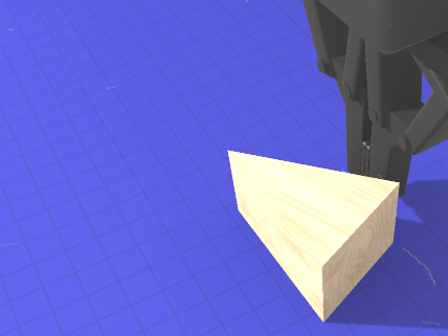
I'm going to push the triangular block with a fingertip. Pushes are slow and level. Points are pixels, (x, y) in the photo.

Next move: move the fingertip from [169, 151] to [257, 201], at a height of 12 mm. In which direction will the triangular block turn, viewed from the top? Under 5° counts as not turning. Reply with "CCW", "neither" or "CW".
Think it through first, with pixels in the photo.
In the photo, it goes mostly right.
The center of mass is at [315, 228]. Projected to the push's height, it's at [315, 235].
The push's line passes through the center of mass.
Pushing right, through the center of mass, slides it with almost no turn.
Answer: neither
